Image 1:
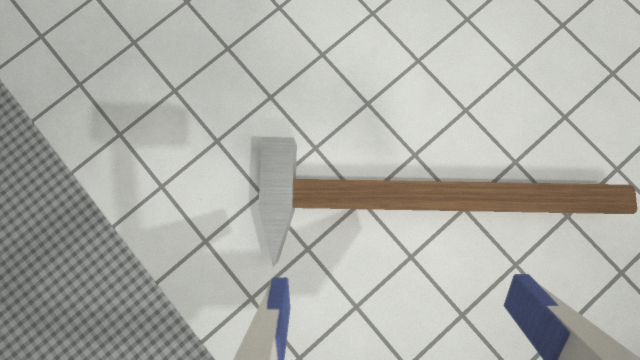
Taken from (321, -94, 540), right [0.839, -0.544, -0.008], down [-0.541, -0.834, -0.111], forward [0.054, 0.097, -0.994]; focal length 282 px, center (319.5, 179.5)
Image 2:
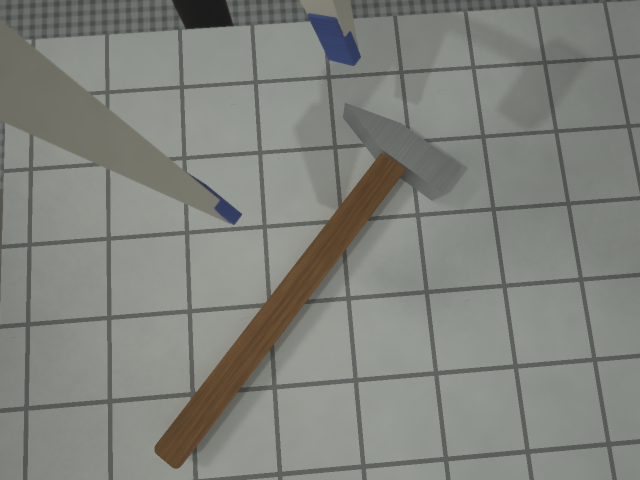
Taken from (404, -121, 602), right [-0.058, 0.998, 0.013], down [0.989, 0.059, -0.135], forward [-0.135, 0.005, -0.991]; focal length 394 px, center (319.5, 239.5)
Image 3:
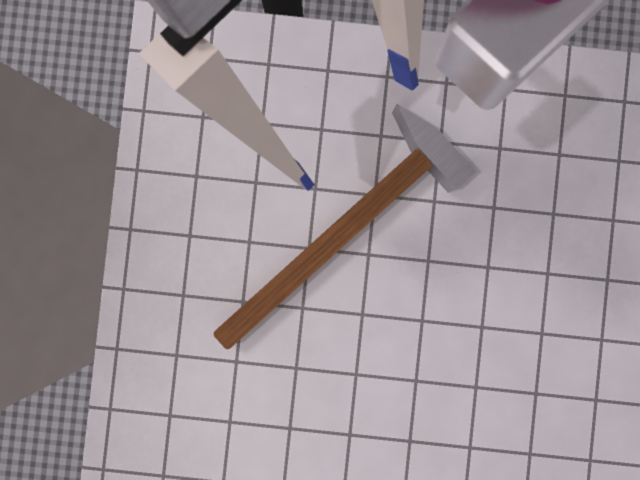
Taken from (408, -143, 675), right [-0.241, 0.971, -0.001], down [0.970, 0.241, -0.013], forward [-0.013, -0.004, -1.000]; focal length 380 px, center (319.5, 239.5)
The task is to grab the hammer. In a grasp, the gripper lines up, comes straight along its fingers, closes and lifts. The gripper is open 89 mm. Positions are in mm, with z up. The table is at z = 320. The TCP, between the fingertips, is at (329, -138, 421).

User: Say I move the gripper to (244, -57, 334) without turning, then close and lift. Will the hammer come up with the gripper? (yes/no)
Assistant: no
